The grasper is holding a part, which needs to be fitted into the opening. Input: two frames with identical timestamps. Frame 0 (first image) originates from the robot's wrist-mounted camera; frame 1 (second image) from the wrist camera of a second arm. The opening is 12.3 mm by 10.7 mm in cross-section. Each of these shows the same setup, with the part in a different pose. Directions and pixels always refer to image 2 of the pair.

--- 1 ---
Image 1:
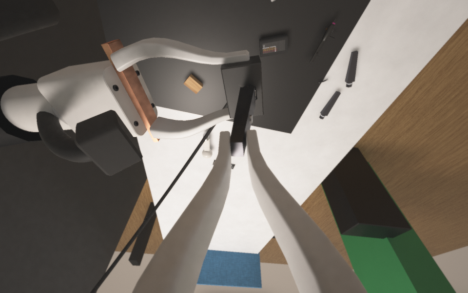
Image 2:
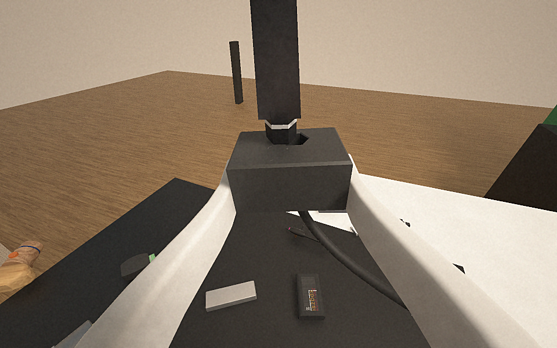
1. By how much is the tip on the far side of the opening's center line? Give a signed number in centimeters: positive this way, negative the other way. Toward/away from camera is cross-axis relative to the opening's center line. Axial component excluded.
-0.01

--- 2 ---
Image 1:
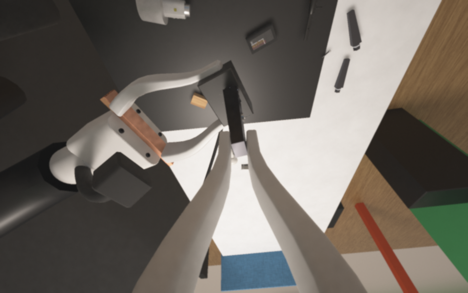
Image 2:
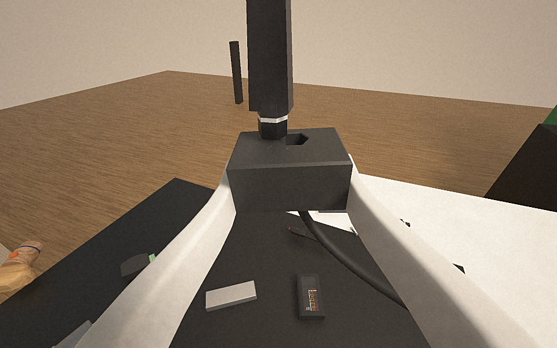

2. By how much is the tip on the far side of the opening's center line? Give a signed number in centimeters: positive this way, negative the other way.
0.26
